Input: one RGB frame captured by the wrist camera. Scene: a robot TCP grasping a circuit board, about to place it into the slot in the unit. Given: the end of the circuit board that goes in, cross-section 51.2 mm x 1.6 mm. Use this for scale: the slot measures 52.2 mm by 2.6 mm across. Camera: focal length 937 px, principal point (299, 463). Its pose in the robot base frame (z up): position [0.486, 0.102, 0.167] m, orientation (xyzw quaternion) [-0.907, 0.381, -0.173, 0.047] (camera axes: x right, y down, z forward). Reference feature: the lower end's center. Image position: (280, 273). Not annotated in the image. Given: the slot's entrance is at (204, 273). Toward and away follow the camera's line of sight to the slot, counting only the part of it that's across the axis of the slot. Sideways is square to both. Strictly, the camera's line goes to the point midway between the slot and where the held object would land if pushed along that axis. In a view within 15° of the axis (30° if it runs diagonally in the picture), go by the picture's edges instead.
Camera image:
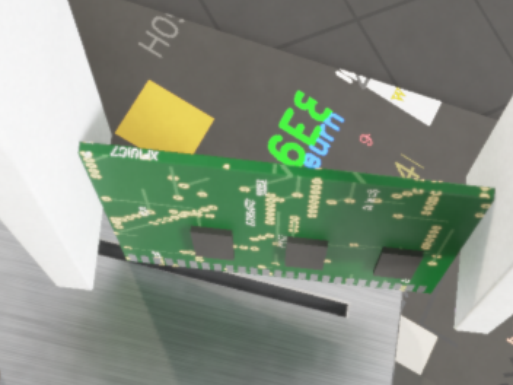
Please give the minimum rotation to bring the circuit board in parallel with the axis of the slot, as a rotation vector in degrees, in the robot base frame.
[5, 15, 0]
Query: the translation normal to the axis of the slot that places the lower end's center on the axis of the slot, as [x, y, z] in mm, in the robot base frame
[-7.2, 9.5, 0.0]
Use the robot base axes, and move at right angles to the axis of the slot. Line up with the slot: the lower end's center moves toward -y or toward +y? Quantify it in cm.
+y, 0.95 cm
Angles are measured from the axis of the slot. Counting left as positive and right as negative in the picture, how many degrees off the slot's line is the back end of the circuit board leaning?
8.8°
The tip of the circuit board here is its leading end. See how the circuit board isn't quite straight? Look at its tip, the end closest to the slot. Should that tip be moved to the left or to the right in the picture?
Left
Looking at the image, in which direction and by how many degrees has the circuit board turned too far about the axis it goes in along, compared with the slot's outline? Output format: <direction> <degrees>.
counterclockwise 4.0
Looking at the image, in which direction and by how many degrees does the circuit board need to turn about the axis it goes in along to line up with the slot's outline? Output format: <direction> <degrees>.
clockwise 4.0
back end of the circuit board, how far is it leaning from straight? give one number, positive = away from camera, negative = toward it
-13.3°
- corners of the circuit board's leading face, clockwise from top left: (132, 252), (428, 284), (427, 293), (131, 261)
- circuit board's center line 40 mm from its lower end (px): (287, 181)
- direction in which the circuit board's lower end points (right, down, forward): [-0.04, 0.09, 1.00]
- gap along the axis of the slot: 0.59 cm
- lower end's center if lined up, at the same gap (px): (211, 258)
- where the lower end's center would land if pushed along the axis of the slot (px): (271, 287)
